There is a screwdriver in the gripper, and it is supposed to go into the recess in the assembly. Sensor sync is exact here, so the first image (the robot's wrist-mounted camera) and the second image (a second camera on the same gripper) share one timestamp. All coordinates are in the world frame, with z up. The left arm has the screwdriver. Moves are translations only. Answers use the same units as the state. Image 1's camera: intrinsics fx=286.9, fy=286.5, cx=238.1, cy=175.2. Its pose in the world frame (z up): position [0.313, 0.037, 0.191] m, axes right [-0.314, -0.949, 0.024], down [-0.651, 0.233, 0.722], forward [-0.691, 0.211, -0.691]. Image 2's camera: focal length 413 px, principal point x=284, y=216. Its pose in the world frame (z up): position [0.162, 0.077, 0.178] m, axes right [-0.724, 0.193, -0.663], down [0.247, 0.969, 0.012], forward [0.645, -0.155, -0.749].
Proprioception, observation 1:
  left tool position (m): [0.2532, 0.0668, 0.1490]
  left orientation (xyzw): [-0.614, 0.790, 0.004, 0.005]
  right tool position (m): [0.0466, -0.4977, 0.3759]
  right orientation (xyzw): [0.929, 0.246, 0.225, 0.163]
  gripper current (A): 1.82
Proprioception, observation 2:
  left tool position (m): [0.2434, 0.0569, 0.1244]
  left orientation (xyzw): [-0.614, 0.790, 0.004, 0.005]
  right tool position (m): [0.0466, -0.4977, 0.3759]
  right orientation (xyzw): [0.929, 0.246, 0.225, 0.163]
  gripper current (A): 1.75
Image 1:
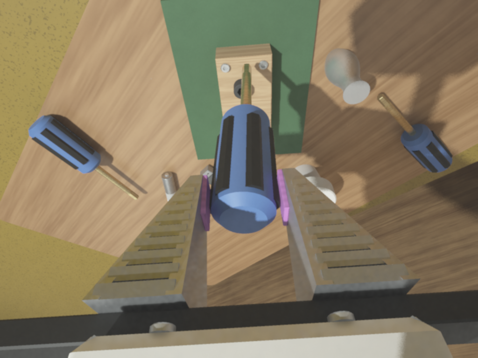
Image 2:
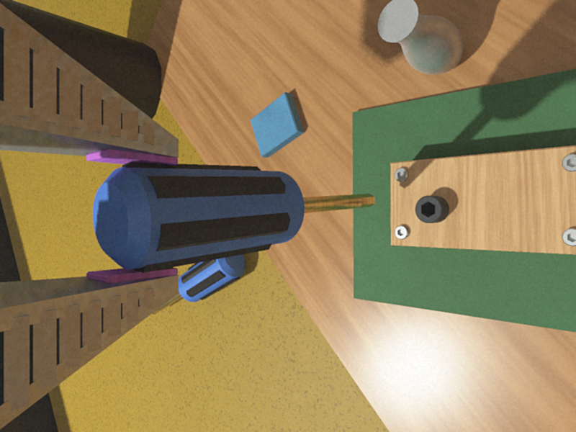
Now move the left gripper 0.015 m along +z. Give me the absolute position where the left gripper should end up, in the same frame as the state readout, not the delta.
[0.2434, 0.0569, 0.1394]

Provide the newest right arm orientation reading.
[0.929, 0.246, 0.225, 0.163]

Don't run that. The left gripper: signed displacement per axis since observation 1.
[-0.0098, -0.0099, -0.0246]
